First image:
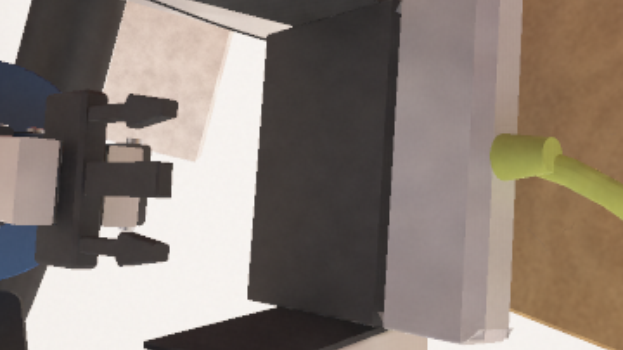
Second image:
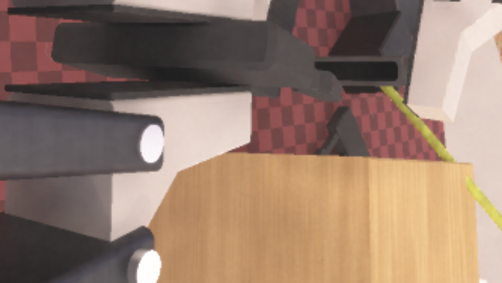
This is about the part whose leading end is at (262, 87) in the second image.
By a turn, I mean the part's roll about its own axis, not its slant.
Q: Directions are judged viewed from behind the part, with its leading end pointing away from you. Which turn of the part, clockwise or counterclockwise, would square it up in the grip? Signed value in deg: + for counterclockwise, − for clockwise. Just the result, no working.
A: 0
